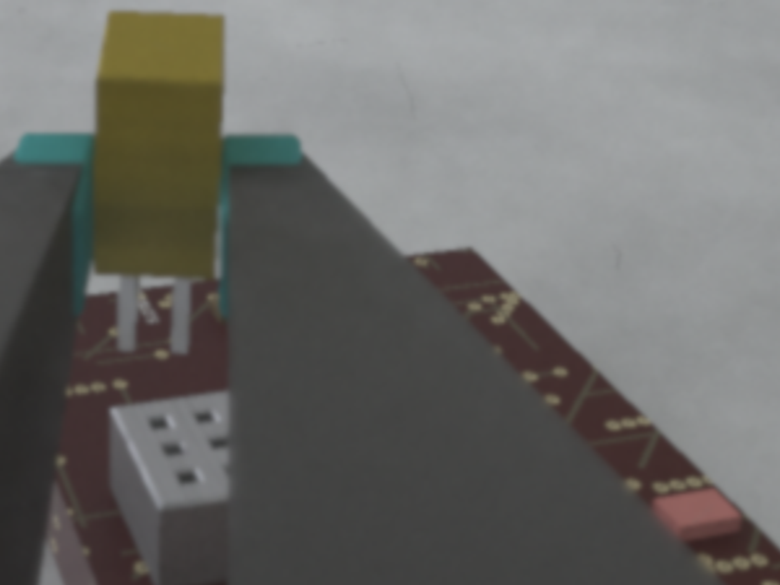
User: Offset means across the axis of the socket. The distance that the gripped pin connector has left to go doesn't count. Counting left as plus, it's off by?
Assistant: 4.6 mm
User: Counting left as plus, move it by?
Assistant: -4.6 mm
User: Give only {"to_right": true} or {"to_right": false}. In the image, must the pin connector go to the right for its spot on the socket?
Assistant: {"to_right": true}
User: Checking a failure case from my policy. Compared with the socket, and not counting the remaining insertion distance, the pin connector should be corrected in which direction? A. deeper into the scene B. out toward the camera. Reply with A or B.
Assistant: A
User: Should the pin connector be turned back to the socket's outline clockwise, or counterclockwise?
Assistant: counterclockwise
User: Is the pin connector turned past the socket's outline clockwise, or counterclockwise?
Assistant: clockwise
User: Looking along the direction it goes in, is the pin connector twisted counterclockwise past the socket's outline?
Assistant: No.
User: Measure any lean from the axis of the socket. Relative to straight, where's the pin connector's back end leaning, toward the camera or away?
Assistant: It's leaning toward the camera.
